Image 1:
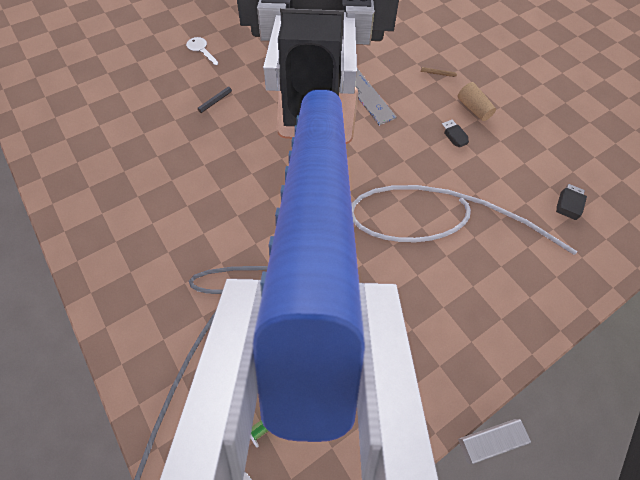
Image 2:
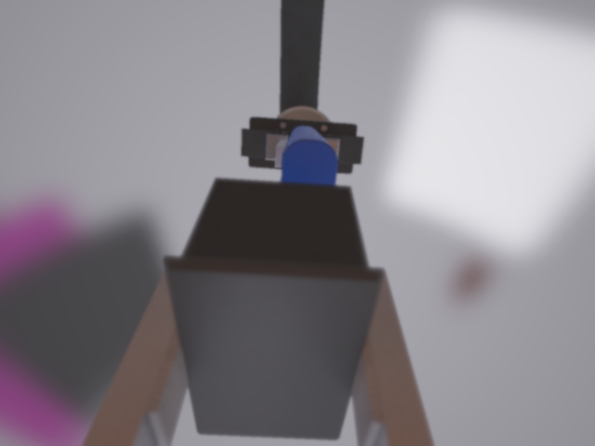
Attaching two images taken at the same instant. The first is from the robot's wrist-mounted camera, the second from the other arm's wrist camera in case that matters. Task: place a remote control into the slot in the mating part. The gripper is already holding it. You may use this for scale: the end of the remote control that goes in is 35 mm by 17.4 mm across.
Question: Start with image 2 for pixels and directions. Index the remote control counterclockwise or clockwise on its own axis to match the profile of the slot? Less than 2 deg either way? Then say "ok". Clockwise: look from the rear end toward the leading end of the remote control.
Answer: ok

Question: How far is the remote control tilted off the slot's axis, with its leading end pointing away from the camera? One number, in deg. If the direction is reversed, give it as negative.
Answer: -18

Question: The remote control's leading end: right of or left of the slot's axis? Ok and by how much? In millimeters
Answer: 7 mm right
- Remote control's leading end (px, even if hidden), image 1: x=321, y=131
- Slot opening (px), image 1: x=309, y=87
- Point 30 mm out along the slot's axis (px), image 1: x=305, y=125
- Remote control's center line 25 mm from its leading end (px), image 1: x=320, y=153
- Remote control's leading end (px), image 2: x=307, y=196
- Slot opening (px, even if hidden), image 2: x=279, y=265
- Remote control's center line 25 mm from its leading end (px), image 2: x=306, y=182
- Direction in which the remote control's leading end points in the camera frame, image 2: [0.00, 0.30, -0.95]
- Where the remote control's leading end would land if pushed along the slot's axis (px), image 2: x=308, y=263
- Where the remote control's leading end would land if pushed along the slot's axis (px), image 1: x=323, y=90

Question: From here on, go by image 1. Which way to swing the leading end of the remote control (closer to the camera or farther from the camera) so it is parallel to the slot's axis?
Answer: Closer
